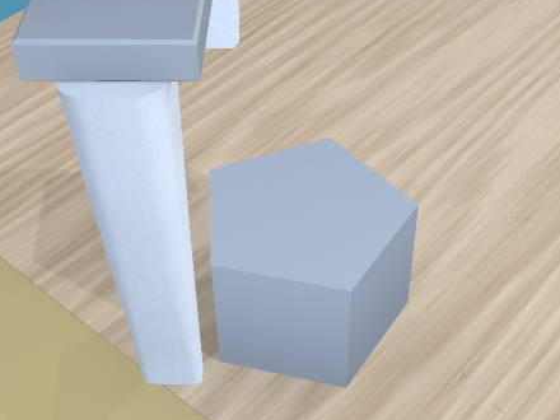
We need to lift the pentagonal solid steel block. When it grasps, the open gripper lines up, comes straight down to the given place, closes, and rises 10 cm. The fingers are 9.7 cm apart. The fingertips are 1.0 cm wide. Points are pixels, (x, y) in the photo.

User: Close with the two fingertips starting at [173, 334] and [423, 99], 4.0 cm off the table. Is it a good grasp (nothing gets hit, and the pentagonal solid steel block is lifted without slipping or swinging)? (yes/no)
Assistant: no
